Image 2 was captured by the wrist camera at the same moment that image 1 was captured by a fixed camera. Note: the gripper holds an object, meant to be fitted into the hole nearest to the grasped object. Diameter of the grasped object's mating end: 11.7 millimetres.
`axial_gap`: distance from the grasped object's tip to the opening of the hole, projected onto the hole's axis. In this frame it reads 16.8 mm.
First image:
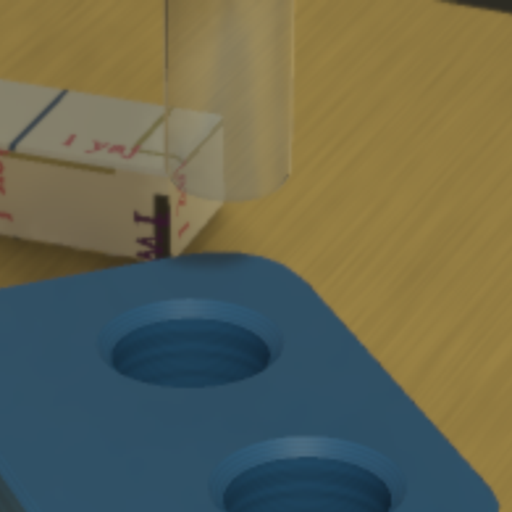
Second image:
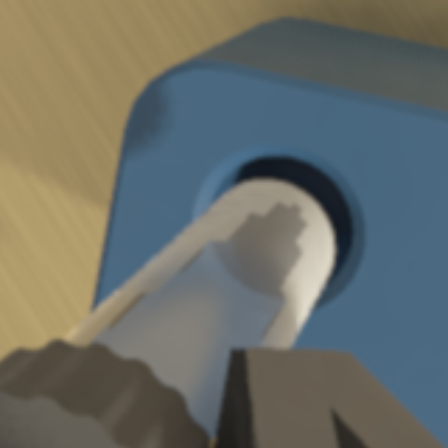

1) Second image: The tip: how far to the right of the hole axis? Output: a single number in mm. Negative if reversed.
2.1
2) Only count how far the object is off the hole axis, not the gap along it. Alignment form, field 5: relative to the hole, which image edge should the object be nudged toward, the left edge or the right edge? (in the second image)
Left edge
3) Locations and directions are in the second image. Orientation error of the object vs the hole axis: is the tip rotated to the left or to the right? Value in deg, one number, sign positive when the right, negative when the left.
0
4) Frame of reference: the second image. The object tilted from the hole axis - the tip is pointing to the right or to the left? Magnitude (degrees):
0°
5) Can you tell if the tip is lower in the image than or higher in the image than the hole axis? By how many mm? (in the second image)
higher, 3.2 mm
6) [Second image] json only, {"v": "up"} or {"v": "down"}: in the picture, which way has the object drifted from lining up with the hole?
{"v": "up"}
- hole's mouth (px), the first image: [190, 342]
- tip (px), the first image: [227, 177]
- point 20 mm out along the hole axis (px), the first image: [185, 144]
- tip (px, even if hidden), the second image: [269, 243]
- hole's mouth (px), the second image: [277, 229]
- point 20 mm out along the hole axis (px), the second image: [238, 285]
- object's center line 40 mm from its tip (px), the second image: [149, 396]
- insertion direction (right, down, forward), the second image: [0.31, -0.09, 0.95]
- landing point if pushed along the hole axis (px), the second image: [298, 201]
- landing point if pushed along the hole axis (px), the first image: [230, 342]
